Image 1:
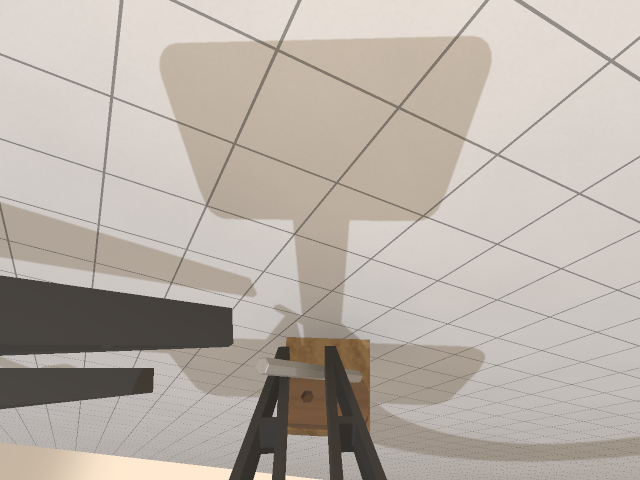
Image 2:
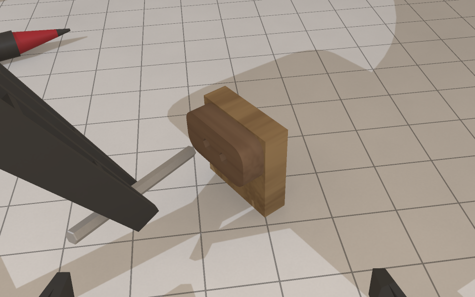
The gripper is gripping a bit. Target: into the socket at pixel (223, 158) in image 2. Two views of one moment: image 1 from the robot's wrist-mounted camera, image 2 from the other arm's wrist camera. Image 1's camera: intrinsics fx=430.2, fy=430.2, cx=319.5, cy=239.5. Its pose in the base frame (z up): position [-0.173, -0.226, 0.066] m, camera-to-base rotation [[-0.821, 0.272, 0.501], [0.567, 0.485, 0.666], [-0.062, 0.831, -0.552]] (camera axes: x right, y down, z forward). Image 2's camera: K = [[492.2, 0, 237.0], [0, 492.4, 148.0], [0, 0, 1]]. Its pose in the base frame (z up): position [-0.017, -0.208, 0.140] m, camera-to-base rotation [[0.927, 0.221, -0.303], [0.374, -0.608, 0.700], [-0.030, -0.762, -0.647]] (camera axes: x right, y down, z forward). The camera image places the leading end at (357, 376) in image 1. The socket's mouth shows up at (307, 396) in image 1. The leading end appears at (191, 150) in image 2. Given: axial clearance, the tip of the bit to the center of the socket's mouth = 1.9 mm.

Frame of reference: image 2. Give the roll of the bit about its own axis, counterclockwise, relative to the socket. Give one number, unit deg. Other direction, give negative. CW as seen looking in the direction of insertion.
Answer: 5
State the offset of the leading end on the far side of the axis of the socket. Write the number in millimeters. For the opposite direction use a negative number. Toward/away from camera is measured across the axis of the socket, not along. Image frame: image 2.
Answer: 18.4
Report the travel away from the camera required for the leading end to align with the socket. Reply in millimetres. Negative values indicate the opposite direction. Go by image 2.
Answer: -18.4
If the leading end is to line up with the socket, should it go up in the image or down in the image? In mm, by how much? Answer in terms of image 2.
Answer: 7.9 mm down
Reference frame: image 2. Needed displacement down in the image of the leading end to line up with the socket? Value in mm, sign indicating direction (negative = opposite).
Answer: 7.9
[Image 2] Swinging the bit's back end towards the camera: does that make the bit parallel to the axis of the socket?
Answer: no
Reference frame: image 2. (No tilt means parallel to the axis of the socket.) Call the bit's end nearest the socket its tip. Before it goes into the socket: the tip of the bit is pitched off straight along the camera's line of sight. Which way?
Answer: Away from the lens
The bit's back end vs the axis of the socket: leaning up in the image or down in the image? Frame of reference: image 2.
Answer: down
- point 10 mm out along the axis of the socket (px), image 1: (304, 389)
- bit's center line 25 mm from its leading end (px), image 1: (326, 373)
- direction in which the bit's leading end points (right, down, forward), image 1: [0.47, 0.31, 0.83]
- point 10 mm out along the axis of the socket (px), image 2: (199, 171)
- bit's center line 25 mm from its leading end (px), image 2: (151, 179)
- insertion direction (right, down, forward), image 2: [0.79, -0.41, 0.45]
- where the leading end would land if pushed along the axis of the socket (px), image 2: (195, 148)
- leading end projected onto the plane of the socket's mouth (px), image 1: (357, 378)
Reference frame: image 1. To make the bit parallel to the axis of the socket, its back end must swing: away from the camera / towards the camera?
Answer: away
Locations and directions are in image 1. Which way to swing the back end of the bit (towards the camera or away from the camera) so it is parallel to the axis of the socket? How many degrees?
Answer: 8° away
